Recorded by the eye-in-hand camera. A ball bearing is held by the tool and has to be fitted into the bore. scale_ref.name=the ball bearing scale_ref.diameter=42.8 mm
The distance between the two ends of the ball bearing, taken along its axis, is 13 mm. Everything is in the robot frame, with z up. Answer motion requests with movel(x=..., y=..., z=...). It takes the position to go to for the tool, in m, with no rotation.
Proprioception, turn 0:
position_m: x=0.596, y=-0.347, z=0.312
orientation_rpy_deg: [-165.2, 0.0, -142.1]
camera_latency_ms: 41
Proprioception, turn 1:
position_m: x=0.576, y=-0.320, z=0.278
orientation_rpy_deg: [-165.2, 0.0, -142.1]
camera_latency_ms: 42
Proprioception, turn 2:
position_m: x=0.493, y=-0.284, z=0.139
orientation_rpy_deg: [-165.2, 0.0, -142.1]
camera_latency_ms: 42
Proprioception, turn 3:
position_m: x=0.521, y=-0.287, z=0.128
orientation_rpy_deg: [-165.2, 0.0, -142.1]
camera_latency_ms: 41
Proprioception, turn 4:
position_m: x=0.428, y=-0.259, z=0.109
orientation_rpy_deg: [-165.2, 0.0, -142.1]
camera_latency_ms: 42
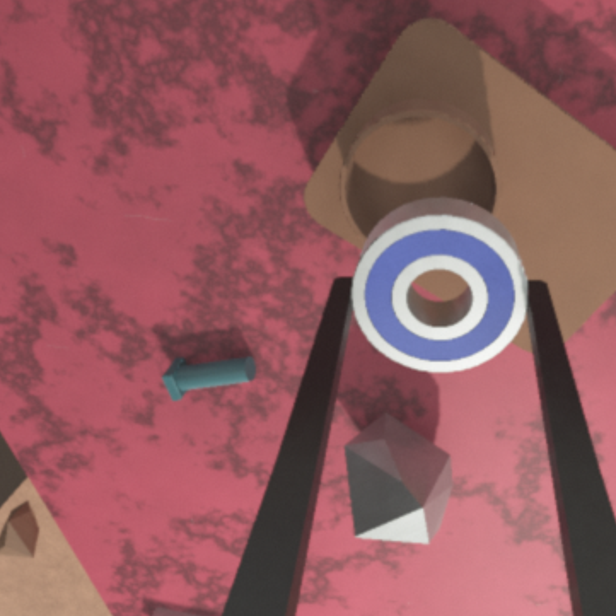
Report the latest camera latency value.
42 ms
